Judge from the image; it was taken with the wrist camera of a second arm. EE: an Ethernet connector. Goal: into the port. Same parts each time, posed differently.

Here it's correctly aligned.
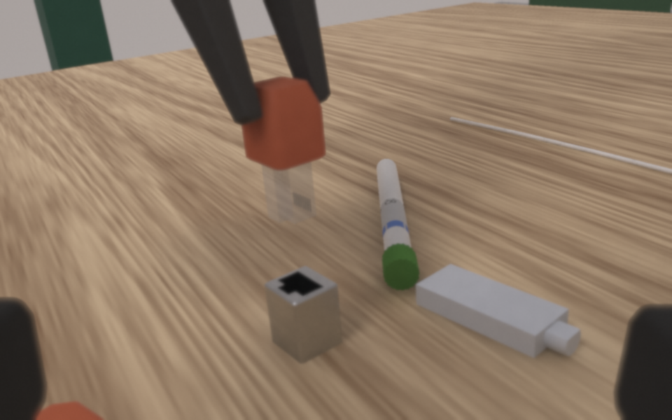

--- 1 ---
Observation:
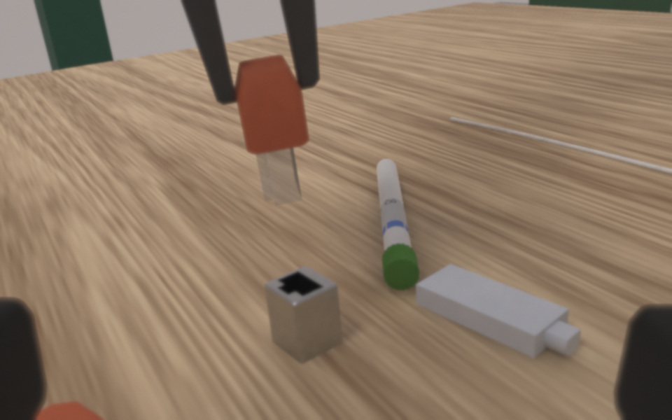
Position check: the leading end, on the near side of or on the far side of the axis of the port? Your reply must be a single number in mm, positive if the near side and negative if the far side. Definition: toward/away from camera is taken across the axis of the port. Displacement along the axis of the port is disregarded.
-2.4
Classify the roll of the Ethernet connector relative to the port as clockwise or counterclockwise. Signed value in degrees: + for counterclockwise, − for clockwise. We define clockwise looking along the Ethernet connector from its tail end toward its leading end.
-28
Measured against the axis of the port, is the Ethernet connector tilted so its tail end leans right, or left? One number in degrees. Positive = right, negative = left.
-3
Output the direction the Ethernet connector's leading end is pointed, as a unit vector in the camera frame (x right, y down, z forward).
[0.12, 0.86, 0.50]
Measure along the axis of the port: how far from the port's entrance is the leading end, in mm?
24.9 mm

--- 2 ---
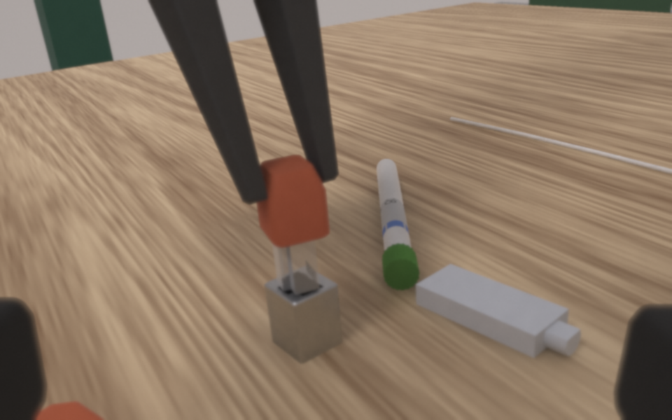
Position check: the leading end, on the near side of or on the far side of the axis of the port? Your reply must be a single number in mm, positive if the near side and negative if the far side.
0.1
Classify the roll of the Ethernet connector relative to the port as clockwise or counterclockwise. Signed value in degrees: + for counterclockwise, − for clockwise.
-16
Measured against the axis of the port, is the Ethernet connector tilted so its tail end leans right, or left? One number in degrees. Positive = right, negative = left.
0
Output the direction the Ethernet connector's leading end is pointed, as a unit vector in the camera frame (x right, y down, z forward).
[0.08, 0.91, 0.41]
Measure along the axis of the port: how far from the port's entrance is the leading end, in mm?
0.4 mm

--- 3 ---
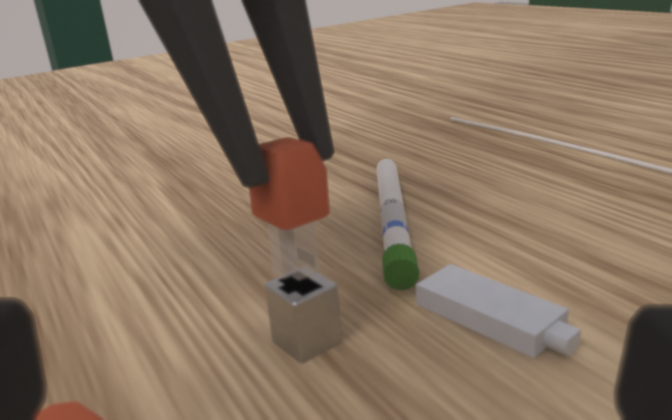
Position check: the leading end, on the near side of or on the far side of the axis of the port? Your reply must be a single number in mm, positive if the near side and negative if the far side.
2.1
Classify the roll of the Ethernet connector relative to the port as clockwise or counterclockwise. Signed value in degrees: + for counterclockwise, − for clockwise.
0
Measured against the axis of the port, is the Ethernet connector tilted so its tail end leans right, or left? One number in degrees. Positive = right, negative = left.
1
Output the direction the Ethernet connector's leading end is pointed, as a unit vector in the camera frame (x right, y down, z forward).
[0.07, 0.92, 0.38]
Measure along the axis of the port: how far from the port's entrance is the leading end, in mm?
5.6 mm

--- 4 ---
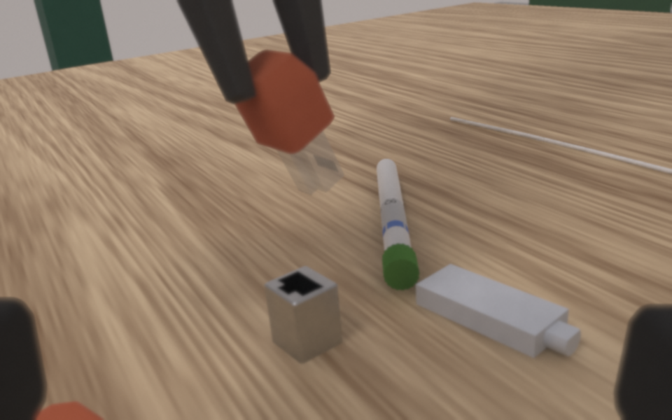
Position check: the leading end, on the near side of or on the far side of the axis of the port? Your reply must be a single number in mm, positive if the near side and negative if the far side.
-0.1
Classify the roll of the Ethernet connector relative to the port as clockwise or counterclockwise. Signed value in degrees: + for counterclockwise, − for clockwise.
3
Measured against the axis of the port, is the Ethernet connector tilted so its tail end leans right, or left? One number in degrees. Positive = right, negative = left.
-19
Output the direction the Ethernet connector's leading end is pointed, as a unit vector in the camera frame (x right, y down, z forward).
[0.37, 0.70, 0.61]
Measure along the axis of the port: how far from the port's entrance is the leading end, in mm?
28.6 mm

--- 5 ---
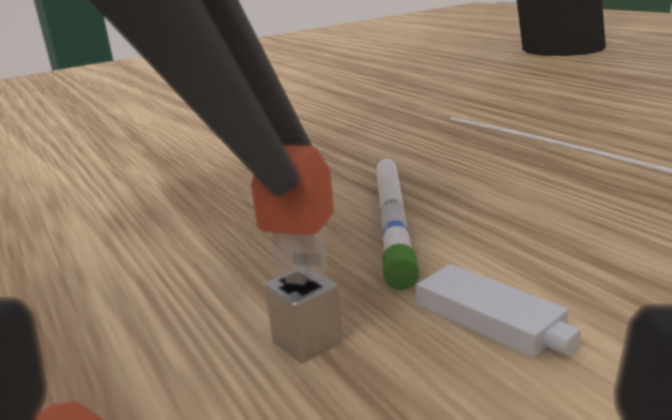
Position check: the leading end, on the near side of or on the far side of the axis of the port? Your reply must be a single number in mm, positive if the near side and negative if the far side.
1.6
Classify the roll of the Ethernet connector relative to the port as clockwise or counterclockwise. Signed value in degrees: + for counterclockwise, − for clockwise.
32
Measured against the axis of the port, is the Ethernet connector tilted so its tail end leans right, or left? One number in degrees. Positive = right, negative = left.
-1
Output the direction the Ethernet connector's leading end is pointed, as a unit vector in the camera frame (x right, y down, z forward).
[0.09, 0.90, 0.43]
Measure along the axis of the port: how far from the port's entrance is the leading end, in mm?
3.9 mm

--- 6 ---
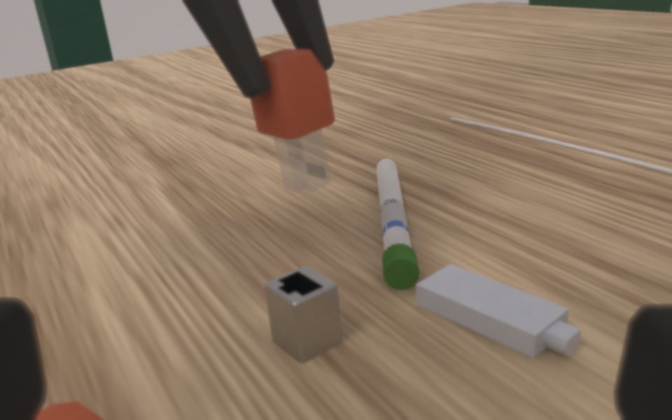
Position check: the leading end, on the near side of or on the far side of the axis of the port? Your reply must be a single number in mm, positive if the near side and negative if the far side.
-6.0
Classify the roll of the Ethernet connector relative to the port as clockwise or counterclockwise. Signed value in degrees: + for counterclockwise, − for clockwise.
2
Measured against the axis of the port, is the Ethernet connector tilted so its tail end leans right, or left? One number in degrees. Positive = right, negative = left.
-5
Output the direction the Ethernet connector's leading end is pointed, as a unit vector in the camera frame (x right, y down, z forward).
[0.17, 0.89, 0.41]
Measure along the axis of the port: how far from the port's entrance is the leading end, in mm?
25.4 mm

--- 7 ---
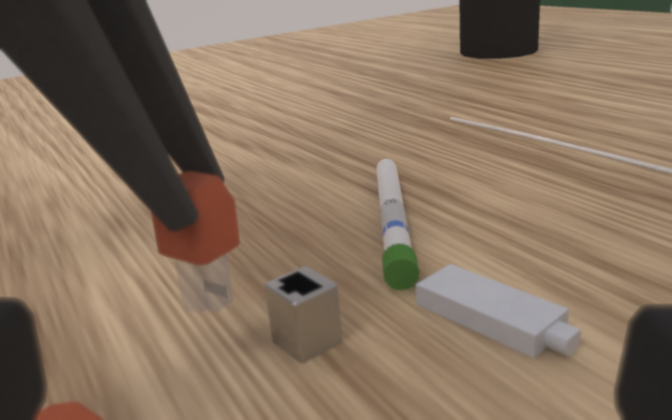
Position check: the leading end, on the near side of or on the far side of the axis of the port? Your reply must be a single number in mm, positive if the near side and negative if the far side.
2.3
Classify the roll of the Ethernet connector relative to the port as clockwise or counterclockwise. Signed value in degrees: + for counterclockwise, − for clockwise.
20
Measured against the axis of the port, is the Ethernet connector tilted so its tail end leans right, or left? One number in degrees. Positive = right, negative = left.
2
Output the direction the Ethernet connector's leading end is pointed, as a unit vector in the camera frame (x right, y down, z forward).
[0.06, 0.92, 0.39]
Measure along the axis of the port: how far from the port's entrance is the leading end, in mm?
0.3 mm
